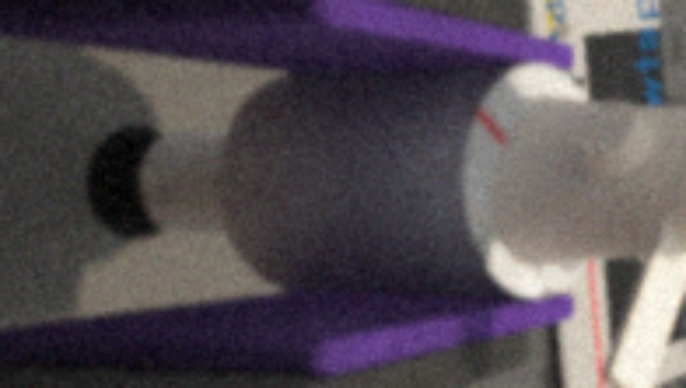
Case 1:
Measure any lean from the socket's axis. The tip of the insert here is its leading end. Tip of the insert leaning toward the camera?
Yes
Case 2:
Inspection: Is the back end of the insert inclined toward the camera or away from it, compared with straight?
The back end is inclined 2° away from the camera.
